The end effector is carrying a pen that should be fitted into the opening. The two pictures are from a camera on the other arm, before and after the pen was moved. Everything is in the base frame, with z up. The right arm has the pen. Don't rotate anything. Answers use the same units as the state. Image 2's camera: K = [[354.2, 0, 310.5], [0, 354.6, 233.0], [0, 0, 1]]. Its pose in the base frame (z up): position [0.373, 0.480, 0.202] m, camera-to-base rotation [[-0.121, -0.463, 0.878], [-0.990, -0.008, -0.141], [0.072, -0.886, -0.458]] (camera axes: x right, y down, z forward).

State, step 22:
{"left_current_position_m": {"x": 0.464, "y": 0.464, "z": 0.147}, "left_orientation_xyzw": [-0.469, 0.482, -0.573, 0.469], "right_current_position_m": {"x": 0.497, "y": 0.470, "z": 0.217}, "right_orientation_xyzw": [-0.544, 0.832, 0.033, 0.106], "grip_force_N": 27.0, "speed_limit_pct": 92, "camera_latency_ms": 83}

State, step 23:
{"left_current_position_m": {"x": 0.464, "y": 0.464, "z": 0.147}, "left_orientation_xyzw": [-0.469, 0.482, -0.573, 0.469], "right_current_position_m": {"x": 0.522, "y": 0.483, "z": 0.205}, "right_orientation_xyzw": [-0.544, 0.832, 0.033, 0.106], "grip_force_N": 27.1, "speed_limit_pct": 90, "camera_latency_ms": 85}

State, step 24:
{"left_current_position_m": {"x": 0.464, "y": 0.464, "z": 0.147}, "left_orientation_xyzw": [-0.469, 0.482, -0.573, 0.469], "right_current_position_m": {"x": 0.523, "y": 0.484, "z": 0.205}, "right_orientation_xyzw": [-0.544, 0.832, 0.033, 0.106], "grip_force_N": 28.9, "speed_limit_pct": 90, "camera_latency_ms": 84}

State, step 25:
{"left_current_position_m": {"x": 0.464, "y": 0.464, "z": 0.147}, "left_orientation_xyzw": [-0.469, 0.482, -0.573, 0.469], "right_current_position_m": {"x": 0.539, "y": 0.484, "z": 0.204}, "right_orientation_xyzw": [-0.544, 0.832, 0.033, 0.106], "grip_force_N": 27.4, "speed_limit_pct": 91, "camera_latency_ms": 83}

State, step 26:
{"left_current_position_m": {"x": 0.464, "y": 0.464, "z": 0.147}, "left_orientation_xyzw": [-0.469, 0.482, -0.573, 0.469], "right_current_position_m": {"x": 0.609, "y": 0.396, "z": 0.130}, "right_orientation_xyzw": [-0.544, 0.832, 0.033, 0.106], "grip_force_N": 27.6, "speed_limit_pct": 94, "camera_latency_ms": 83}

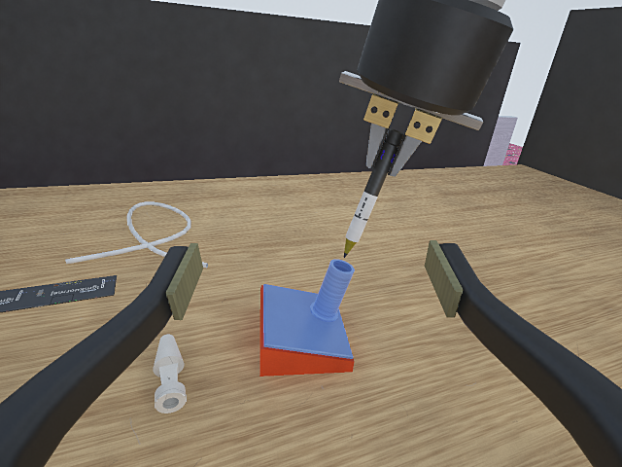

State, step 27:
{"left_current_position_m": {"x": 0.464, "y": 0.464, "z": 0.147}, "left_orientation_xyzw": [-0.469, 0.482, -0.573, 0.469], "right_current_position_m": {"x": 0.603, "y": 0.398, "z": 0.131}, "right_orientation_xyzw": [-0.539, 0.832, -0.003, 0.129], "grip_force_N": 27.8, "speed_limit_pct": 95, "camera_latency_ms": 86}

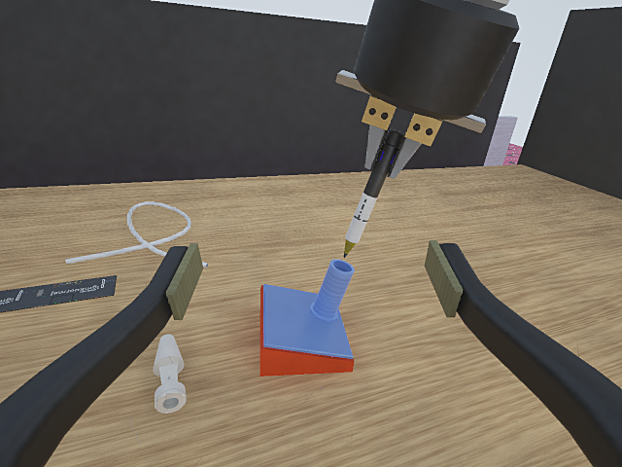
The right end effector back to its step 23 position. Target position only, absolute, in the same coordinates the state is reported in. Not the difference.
{"x": 0.522, "y": 0.483, "z": 0.205}

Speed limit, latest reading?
95%

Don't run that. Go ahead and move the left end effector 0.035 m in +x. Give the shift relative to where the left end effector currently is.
{"x": 0.035, "y": 0.000, "z": 0.000}
